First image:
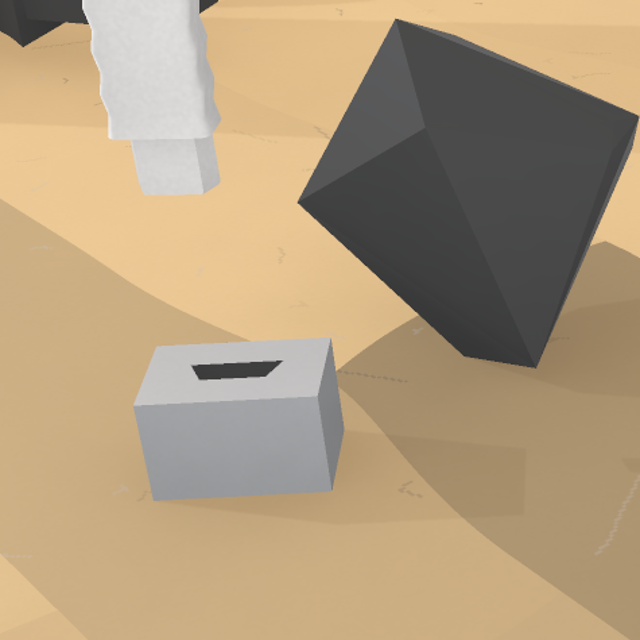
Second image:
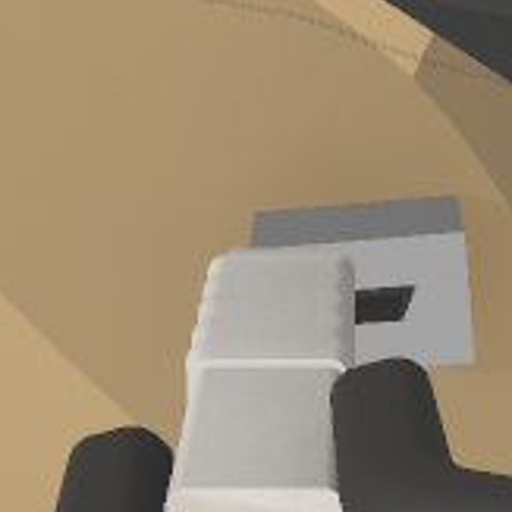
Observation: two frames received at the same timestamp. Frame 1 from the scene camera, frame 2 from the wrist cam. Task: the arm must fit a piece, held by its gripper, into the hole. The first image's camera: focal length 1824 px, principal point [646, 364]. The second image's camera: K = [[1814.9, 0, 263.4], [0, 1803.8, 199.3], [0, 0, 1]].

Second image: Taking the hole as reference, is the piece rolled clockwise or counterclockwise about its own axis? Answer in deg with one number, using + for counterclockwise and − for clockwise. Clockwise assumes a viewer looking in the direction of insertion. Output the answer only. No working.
-5

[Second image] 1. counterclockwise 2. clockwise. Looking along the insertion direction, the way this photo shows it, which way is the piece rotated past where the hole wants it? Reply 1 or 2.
2

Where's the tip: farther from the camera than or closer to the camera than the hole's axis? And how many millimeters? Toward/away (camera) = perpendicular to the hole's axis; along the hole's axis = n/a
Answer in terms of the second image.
11.5 mm closer

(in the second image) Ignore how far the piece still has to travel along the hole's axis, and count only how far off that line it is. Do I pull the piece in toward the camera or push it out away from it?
Push it out away from the camera, 11.5 mm.
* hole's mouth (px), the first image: [234, 370]
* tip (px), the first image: [176, 189]
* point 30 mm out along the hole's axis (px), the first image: [197, 161]
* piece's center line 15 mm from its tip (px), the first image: [157, 83]
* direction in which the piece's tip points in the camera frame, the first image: [0.04, 0.86, 0.51]
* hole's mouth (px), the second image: [362, 306]
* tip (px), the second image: [285, 263]
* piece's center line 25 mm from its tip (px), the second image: [274, 355]
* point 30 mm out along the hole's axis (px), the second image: [363, 413]
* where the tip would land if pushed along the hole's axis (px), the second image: [292, 203]
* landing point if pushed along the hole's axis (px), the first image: [202, 326]

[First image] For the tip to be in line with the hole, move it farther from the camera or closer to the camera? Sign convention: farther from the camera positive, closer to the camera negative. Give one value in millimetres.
-13.7

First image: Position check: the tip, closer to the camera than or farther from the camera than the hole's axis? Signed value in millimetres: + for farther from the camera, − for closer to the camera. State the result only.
13.7
